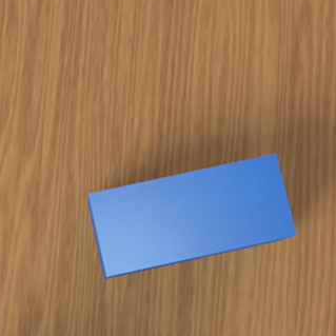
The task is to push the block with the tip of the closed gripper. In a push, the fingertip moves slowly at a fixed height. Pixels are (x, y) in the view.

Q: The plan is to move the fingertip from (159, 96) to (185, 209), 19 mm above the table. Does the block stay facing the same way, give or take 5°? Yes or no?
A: Yes
